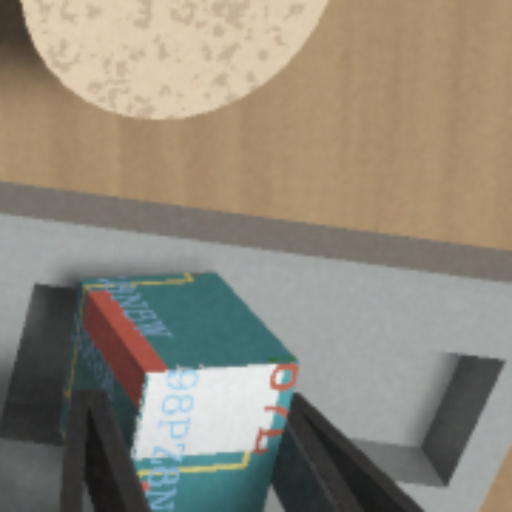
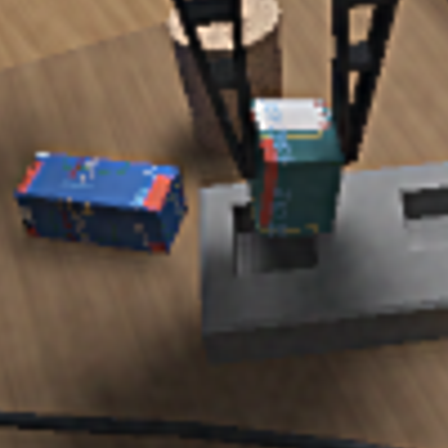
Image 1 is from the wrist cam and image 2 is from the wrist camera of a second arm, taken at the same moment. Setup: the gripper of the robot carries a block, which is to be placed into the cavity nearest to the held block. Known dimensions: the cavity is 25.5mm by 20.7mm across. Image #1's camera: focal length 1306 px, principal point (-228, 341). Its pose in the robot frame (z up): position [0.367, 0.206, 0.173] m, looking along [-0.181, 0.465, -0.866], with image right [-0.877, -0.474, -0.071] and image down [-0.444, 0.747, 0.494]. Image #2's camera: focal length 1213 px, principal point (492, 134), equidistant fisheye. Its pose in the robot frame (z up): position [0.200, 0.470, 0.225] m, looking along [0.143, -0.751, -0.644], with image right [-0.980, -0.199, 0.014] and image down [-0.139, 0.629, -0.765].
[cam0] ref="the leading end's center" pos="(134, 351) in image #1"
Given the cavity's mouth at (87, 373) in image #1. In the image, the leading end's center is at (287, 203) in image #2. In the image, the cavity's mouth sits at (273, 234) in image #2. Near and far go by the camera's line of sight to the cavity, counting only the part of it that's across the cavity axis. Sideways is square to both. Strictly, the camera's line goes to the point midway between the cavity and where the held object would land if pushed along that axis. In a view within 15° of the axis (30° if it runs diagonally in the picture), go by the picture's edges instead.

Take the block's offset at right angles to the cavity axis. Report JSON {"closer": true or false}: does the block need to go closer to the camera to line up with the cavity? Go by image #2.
{"closer": true}
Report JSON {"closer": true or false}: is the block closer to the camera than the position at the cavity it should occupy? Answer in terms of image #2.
{"closer": false}
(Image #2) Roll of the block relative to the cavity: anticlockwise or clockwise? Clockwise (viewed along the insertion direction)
Anticlockwise
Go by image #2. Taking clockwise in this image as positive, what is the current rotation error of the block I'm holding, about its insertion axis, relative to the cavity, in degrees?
-6°
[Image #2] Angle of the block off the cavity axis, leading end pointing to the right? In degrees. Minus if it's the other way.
-12
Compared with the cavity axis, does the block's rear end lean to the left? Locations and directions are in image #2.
No
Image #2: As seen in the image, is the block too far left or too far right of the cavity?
Too far right
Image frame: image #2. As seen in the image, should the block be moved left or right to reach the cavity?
Left
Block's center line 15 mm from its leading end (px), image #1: (178, 412)
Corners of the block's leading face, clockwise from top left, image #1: (78, 278), (215, 270), (185, 419), (57, 428)
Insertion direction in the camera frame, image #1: [0.07, -0.49, 0.87]
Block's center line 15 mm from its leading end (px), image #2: (293, 157)
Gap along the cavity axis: 4.1 mm
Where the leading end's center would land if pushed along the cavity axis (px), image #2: (289, 215)
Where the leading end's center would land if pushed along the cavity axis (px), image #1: (129, 337)
